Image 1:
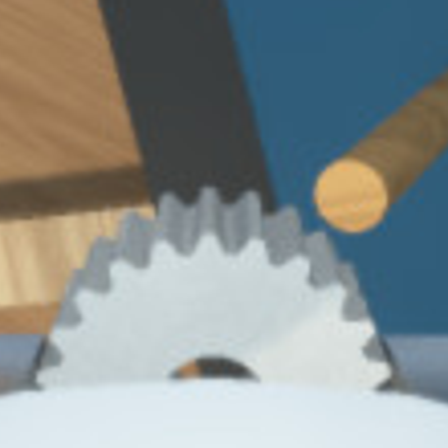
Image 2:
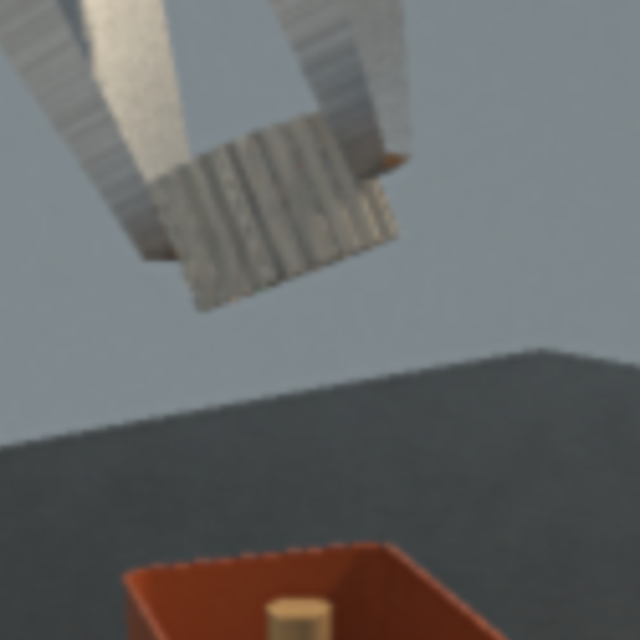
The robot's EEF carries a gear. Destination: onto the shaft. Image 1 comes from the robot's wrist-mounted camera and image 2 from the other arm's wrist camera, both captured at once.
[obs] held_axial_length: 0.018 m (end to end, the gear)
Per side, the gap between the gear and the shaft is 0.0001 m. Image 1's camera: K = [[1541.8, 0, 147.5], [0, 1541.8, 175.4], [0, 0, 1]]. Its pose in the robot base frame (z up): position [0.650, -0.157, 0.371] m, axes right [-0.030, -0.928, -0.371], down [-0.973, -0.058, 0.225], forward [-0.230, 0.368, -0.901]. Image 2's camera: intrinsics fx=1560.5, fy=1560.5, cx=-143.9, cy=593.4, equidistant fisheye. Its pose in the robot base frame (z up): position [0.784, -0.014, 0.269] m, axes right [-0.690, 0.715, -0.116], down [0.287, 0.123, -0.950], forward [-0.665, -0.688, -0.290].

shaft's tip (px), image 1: (350, 196)
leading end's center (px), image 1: (213, 340)
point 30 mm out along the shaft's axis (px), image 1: (275, 267)
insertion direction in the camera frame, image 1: [0.37, -0.22, 0.90]
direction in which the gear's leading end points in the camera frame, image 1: [0.04, -0.20, 0.98]
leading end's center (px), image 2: (300, 274)
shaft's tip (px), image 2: (298, 607)
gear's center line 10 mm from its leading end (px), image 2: (271, 202)
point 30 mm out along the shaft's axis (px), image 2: (289, 390)
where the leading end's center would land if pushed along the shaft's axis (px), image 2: (315, 603)
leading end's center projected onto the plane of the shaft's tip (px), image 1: (340, 217)

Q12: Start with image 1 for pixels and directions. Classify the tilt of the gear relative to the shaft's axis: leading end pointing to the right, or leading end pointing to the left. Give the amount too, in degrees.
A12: 19° left

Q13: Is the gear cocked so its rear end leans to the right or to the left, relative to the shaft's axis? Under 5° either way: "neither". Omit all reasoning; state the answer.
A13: right

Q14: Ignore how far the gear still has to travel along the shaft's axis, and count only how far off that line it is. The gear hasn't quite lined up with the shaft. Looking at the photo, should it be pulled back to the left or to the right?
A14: It should be pulled back to the right.

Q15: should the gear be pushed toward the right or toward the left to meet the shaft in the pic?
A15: toward the right

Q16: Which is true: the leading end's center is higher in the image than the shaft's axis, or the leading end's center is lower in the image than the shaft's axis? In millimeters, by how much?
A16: 3 mm lower

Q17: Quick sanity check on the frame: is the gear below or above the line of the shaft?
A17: Below

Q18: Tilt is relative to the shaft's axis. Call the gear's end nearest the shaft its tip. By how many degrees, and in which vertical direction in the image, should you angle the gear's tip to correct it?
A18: 3° up

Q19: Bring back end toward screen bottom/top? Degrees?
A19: Toward screen bottom, 3°

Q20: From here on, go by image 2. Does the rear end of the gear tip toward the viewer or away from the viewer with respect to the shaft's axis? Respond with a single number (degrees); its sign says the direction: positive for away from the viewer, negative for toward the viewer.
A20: 8

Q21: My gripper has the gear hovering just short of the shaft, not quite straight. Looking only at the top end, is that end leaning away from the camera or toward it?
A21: Away from the camera.
